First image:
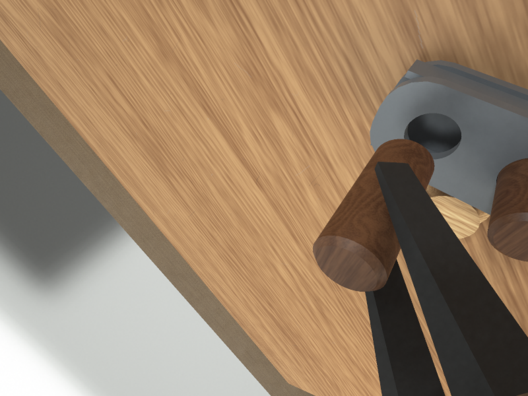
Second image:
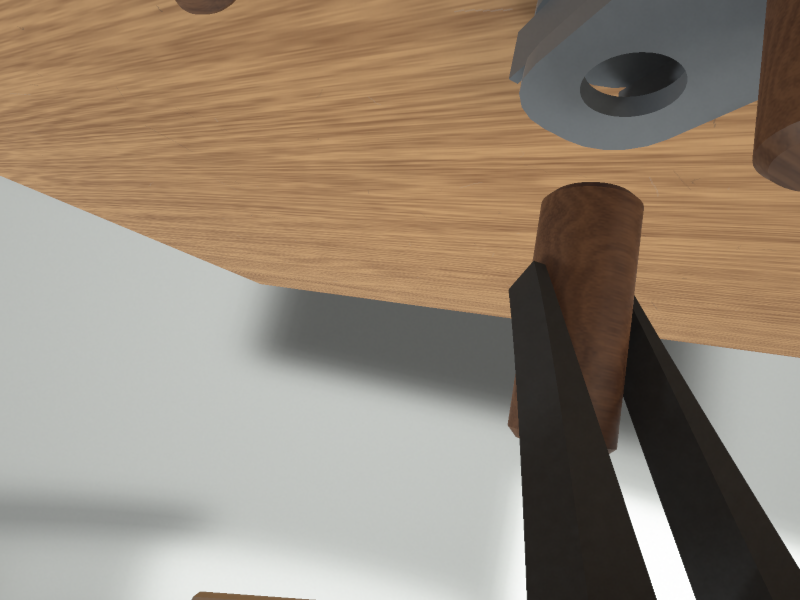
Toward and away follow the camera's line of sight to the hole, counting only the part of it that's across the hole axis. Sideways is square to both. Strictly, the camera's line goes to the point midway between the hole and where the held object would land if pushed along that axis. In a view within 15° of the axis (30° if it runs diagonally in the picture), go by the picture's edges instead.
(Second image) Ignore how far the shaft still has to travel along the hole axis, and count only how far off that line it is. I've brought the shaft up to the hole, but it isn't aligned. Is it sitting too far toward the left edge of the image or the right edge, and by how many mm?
The left edge, 5 mm

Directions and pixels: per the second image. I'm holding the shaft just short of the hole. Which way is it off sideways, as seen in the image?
Left.

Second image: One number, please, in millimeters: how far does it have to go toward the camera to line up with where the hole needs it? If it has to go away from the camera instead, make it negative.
+3 mm

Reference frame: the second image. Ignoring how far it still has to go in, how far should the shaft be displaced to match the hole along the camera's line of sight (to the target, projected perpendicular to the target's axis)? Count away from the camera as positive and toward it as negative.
-3 mm

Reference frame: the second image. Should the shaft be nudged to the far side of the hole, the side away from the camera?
No
